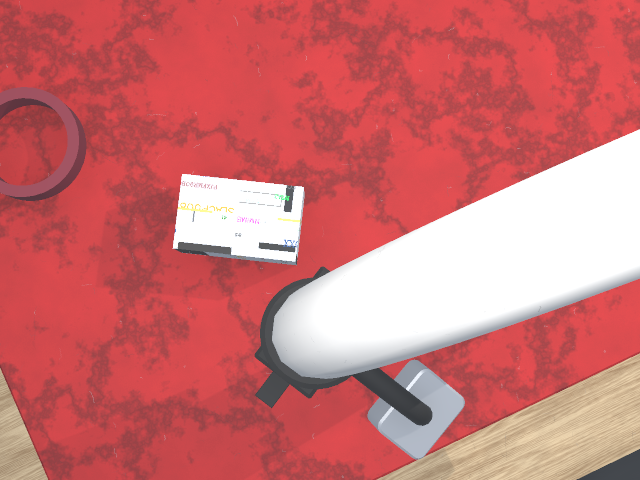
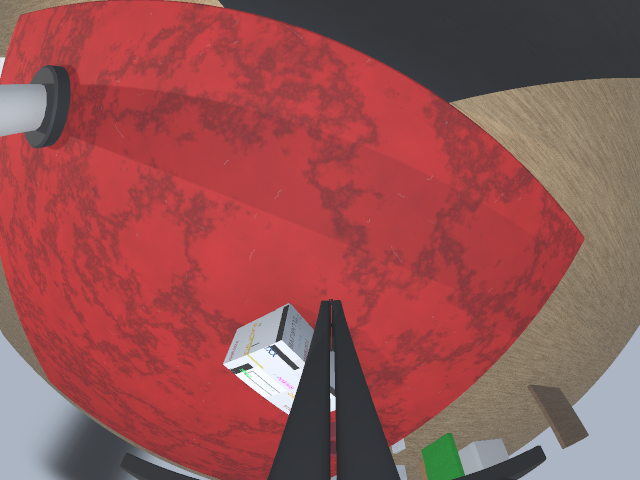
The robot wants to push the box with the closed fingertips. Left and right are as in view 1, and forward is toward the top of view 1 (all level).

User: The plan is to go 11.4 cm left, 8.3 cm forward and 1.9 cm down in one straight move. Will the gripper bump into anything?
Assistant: No.
